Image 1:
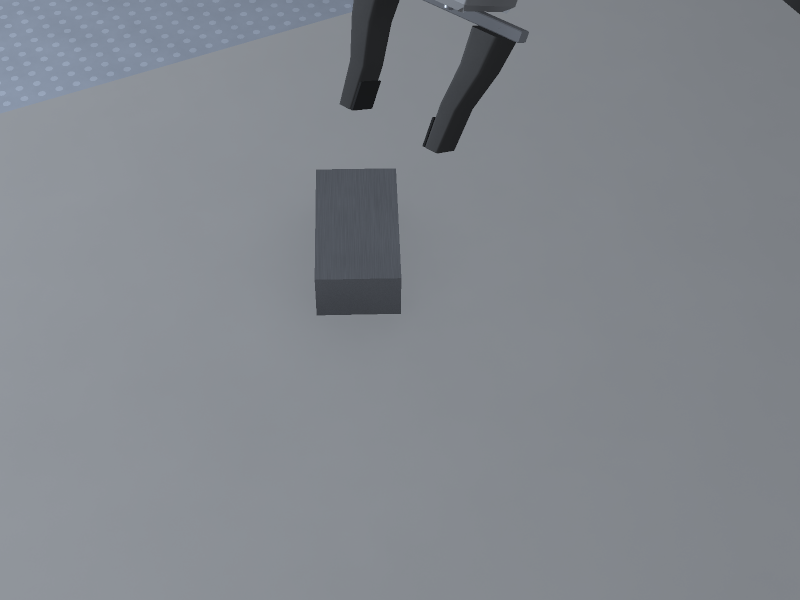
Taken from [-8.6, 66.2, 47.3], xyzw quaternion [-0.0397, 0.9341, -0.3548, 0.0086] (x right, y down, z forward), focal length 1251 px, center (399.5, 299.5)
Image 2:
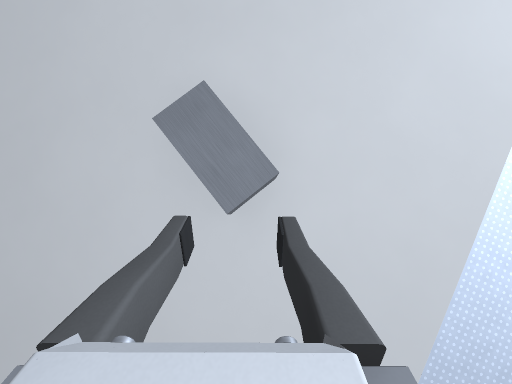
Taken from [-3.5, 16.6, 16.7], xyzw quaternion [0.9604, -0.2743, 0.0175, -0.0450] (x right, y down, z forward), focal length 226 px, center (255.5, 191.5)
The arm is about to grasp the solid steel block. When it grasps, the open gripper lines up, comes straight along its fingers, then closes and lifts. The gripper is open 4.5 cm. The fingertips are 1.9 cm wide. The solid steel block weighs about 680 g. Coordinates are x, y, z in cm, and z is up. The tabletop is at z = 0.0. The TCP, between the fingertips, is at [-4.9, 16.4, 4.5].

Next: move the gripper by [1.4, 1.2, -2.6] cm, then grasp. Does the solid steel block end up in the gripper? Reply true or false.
false

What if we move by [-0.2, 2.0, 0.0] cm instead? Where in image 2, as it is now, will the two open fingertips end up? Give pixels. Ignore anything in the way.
[170, 201] and [253, 202]

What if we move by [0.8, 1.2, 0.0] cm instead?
[194, 204] and [277, 204]

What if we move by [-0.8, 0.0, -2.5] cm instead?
[192, 234] and [263, 235]

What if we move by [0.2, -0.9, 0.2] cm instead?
[203, 245] and [289, 245]
